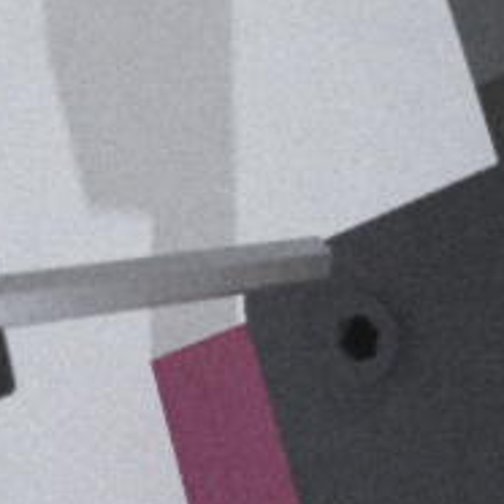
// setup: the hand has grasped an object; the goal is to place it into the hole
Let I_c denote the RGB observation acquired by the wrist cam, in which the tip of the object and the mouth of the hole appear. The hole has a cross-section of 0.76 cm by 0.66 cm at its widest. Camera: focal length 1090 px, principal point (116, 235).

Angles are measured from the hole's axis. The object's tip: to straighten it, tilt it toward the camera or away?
Away, by 22°.
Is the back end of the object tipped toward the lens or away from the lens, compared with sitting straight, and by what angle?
Away from the lens, 22°
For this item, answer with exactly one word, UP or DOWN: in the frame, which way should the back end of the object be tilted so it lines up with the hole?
UP
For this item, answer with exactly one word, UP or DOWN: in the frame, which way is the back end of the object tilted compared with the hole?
DOWN
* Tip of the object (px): (320, 259)
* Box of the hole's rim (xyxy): [336, 313, 379, 363]
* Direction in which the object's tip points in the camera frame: [0.90, -0.10, 0.42]
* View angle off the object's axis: 55°
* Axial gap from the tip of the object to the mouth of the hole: 0.0094 m
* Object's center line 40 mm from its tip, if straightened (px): (119, 257)
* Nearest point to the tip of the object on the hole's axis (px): (320, 341)
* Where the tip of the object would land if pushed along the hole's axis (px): (357, 259)
